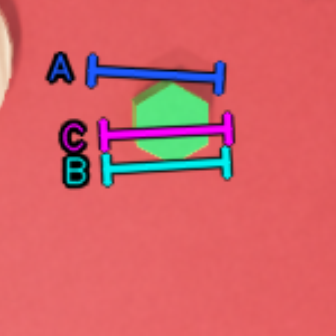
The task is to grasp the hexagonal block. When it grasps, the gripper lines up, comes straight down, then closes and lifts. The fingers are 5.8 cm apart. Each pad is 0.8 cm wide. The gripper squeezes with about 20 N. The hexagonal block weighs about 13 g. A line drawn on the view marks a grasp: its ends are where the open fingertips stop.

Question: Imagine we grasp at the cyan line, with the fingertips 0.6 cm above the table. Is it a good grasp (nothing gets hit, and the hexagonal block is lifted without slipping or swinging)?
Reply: No
